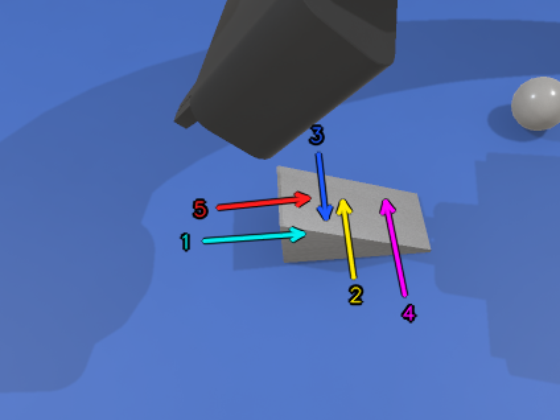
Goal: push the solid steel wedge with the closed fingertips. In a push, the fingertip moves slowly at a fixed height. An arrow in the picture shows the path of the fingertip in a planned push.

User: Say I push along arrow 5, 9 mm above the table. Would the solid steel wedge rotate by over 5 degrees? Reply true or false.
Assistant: true
